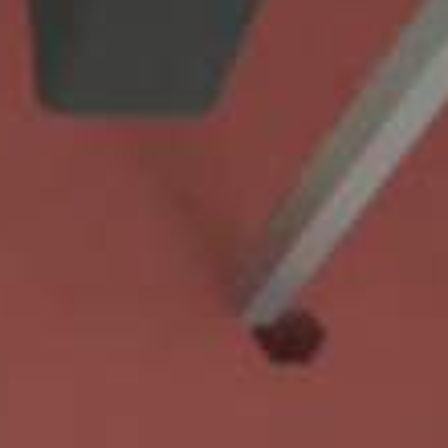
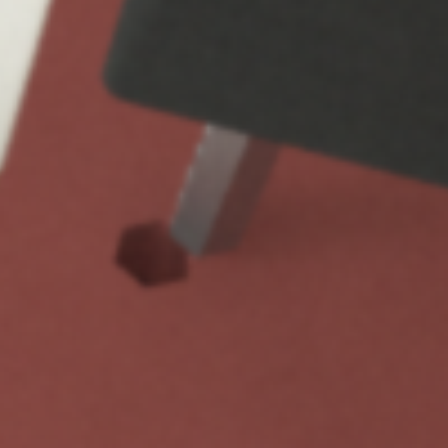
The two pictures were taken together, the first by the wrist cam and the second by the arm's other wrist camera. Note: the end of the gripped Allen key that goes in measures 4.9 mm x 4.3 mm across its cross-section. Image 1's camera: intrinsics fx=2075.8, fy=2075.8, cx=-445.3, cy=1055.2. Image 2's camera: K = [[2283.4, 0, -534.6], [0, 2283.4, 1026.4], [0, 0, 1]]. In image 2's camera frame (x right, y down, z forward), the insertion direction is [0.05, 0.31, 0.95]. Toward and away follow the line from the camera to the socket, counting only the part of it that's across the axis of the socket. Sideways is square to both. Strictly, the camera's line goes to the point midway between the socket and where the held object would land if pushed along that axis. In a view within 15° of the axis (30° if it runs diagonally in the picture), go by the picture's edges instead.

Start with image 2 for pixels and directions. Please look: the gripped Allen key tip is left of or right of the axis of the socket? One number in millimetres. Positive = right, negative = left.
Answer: 2.4
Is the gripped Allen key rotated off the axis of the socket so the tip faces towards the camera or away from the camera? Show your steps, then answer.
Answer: Tip at (206, 226)
10 mm back along its center line: (245, 132)
If it were straight, that would be at (251, 116)
The difference has a component of 16.4 px towards the camera
At about 14.26 px/mm, that's 16.4 / 14.26 = 1.2 mm
Its rear end leans asin(1.2 / 10) = 7° that way, so its tip points away from the camera
Answer: away
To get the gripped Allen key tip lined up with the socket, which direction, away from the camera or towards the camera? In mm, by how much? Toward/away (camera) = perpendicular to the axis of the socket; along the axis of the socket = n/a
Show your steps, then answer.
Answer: Image 2: tip at (206, 226), socket at (154, 253)
Image 1: tip at (250, 297), socket at (288, 334)
Let g be the gap along the axis, d the offset away from image 2's camera, and s the offset to the right in image 2
s ≈ 2.4 mm
In image 2 it looks 2.4 mm out along the axis: 0.62 g + 0.78 d - 0.01 s = 2.4
In image 1 it looks 1.0 mm out along the axis: 0.61 g - 0.35 d + 0.71 s = 1.0
Solving: g = 0.4 mm, d = 2.8 mm
Answer: 2.8 mm towards
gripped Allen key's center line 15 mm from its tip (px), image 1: (356, 154)
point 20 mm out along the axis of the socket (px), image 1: (404, 138)
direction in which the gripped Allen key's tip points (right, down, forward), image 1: [-0.12, 0.24, 0.96]
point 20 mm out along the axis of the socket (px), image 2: (242, 19)
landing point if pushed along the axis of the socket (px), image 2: (205, 230)
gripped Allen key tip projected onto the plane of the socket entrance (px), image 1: (249, 301)
